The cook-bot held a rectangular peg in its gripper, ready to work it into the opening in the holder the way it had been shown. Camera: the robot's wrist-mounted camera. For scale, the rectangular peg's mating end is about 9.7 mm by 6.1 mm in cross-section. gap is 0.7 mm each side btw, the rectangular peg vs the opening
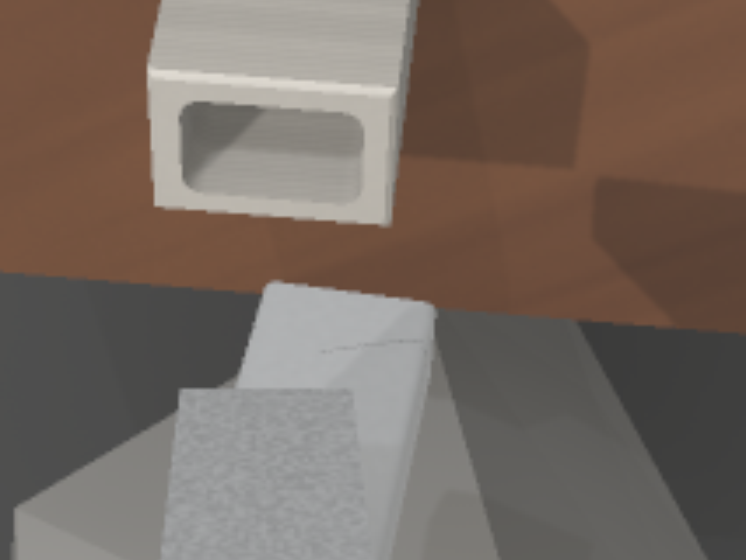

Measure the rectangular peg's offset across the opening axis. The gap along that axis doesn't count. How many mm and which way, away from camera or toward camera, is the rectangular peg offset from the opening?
0.8 mm toward the camera.
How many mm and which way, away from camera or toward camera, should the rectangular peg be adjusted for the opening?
0.8 mm away from the camera.
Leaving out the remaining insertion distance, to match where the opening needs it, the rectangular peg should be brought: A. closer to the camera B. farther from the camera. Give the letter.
B
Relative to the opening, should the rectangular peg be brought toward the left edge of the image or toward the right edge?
It should be brought toward the left edge.
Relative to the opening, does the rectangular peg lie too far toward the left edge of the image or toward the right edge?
It lies too far toward the right edge.
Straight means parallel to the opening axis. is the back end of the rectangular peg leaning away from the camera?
no
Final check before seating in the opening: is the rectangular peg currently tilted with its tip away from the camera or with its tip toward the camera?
It is tilted with its tip 6° away from the camera.
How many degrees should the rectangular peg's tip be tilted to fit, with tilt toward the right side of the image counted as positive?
-5°
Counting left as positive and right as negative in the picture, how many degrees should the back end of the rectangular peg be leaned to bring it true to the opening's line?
-5°
